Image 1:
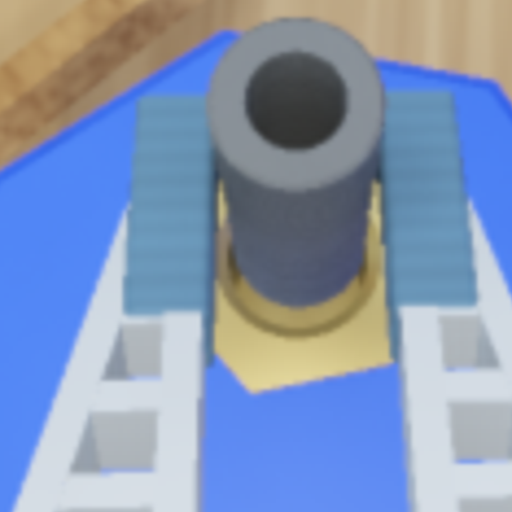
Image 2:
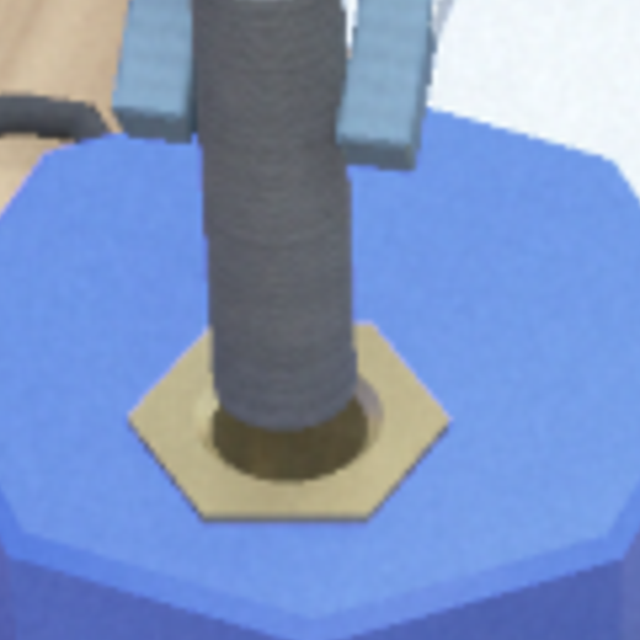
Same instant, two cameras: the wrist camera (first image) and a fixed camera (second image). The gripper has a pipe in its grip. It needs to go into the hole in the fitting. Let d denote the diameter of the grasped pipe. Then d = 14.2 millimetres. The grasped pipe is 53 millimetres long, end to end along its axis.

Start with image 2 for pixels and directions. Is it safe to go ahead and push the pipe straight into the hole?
Yes. It's lined up and straight, so slide it straight in.
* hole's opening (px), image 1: (297, 255)
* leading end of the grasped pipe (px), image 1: (299, 243)
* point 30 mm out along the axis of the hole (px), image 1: (296, 189)
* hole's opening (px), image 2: (289, 417)
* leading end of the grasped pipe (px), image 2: (284, 380)
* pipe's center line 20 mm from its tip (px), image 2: (277, 225)
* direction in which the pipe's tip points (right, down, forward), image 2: [-0.06, 0.66, 0.75]
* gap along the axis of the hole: 5.1 mm
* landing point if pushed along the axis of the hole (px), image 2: (286, 418)
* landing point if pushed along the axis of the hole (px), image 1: (299, 253)
